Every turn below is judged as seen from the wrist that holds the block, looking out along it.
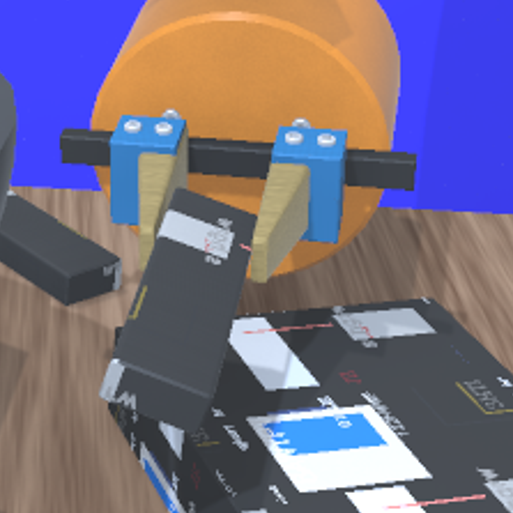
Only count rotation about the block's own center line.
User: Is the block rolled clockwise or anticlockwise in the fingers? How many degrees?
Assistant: Anticlockwise, 17.7°

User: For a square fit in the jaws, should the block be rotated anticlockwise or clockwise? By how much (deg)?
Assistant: Clockwise, 17.7°
